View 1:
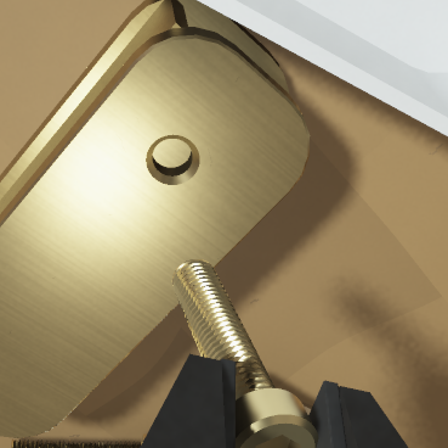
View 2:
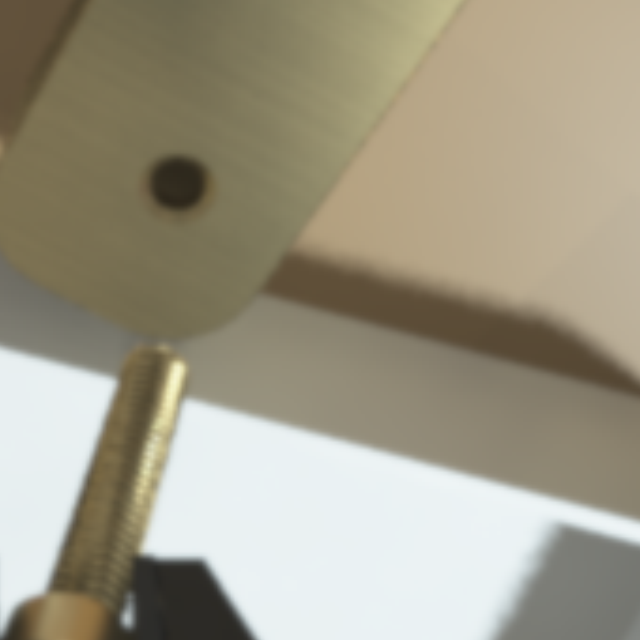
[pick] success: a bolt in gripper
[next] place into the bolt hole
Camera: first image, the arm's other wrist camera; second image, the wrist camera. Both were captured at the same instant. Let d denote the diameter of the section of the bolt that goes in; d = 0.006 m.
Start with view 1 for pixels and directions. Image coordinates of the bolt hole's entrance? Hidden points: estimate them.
(172, 160)
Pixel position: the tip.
(193, 278)
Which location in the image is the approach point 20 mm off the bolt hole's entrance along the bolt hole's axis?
(181, 220)
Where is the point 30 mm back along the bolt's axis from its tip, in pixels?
(261, 425)
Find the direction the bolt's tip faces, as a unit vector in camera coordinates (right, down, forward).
[-0.26, -0.56, 0.79]
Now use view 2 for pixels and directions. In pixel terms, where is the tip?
(156, 370)
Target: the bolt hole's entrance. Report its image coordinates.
(177, 189)
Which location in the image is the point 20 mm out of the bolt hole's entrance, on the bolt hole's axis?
(170, 281)
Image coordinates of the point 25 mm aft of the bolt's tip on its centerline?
(89, 588)
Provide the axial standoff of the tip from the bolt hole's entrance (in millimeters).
35.2 mm
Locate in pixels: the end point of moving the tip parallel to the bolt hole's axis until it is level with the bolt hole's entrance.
(171, 189)
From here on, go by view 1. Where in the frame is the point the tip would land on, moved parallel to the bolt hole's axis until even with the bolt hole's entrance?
(176, 161)
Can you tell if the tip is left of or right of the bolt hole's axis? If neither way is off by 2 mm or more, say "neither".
neither
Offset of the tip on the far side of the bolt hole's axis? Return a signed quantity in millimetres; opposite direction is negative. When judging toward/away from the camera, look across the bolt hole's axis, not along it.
0.2
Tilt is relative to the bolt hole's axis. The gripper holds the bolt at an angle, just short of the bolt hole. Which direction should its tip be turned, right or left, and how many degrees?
Right, 9 degrees
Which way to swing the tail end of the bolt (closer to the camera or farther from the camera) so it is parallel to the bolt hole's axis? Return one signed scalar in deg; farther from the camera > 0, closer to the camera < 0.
1
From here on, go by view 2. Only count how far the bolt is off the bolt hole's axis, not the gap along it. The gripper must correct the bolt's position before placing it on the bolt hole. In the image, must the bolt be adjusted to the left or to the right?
To the right
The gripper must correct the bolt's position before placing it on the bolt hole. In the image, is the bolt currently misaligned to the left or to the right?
To the left
